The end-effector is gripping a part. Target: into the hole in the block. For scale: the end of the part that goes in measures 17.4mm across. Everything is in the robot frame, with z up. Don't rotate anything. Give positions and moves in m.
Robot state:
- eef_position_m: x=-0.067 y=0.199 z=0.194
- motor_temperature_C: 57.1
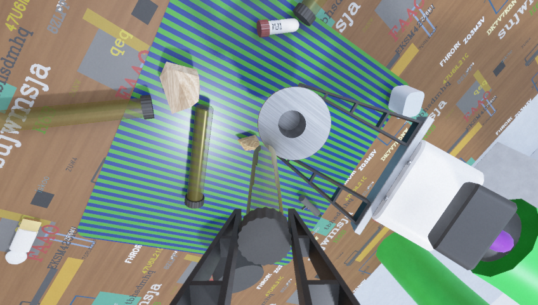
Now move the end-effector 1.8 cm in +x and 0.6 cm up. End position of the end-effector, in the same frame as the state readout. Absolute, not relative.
x=-0.049 y=0.199 z=0.200
